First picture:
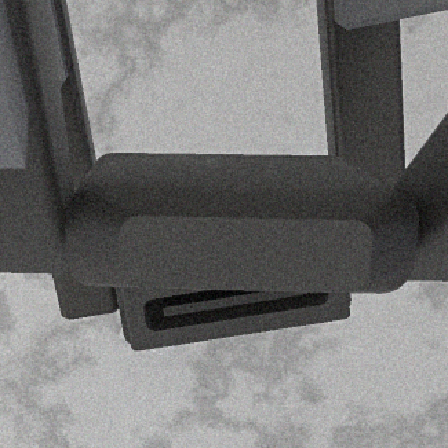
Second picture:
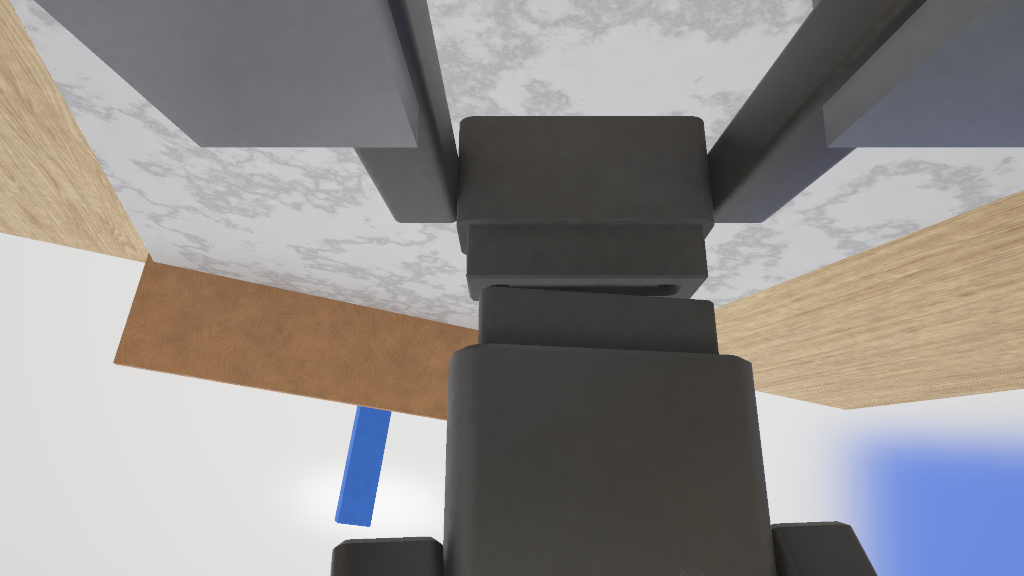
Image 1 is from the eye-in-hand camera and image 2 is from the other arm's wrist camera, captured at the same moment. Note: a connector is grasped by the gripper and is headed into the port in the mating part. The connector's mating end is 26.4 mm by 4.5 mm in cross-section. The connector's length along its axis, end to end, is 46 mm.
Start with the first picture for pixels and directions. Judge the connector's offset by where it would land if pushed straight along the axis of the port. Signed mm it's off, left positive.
4.0 mm

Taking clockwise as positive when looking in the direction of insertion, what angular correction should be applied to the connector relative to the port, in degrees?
-11°

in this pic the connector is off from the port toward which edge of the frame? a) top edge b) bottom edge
a

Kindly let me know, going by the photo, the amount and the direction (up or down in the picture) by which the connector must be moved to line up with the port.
Down, 18.0 mm
